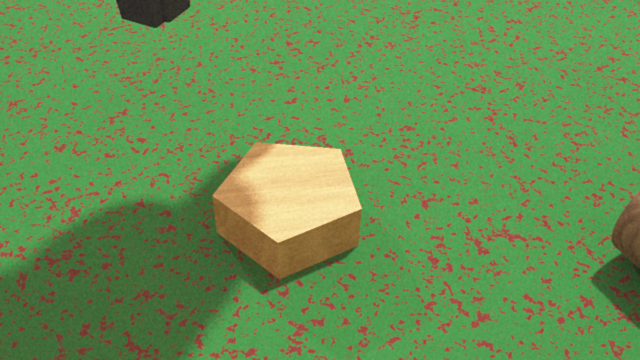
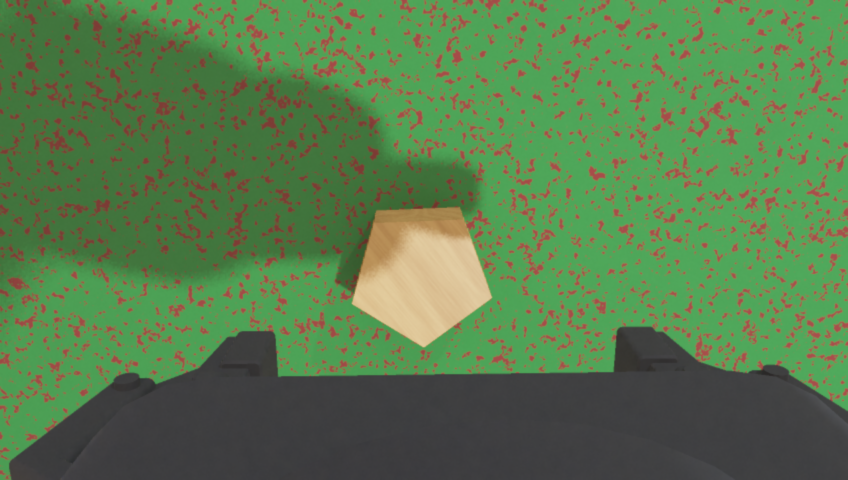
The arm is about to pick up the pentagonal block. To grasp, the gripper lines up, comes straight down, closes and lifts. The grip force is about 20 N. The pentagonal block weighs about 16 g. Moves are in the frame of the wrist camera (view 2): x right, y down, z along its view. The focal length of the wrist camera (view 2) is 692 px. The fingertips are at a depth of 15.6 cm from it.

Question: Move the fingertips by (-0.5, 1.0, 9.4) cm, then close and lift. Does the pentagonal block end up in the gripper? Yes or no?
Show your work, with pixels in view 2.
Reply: Open fingertips: (317, 338) and (528, 336)
Their height above the table: 0.8 cm
Way in: clear.
The fingers overlap it by 0.9 cm from their tips.
They meet a corner or a slope.
That's too steep for friction to hold.
Answer: No

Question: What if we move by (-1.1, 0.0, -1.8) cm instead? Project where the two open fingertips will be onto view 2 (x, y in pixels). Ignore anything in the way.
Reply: (202, 371) and (584, 366)

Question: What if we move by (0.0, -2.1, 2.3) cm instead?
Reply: (296, 257) and (590, 254)
